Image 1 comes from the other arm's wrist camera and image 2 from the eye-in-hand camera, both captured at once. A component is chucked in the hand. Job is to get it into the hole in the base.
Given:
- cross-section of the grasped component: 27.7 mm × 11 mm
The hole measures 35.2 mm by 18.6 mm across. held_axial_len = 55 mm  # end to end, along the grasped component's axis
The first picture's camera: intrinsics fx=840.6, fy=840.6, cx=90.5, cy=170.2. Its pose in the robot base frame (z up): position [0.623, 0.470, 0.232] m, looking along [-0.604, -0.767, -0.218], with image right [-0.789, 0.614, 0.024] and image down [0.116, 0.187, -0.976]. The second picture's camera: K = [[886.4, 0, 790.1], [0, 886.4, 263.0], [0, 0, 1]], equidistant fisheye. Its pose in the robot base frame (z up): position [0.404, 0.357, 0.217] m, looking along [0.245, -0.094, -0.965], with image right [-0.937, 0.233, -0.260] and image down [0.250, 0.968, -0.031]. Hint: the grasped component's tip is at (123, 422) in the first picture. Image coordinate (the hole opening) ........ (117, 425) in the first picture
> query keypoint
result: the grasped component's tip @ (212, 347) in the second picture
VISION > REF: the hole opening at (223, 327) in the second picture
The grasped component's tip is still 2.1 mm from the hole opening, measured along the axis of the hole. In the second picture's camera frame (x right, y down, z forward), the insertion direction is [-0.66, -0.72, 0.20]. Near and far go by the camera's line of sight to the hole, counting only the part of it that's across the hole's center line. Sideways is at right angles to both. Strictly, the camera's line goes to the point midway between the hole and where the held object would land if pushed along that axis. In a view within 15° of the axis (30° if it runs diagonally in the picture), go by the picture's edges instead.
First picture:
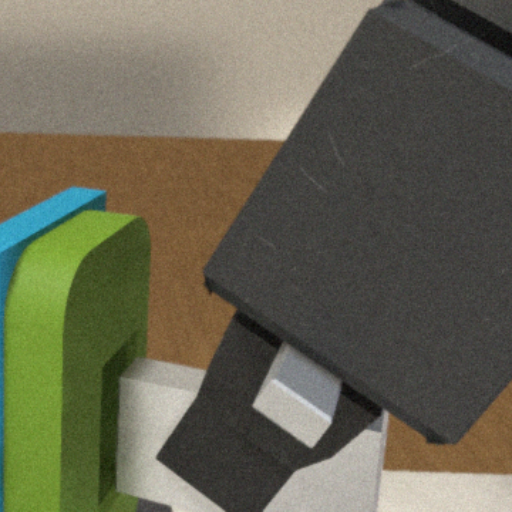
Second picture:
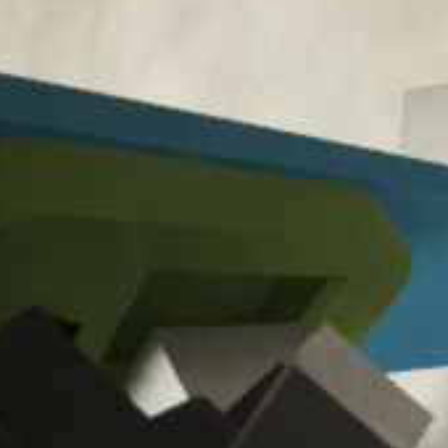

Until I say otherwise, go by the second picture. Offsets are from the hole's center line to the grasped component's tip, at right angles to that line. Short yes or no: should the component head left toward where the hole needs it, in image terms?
No
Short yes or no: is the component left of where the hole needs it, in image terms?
Yes
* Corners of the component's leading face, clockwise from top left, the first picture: (133, 360), (128, 463), (114, 485), (118, 377)
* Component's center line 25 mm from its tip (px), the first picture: (232, 448)
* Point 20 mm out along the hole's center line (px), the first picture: (202, 445)
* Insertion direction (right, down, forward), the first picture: [-0.92, -0.11, 0.37]
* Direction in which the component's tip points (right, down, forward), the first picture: [-0.92, -0.11, 0.37]
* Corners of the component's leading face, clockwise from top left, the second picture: (153, 327), (291, 323), (263, 364), (128, 374)
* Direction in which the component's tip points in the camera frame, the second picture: [-0.66, -0.72, 0.20]
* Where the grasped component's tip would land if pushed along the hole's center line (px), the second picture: (206, 336)
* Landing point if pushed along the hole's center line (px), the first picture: (115, 420)
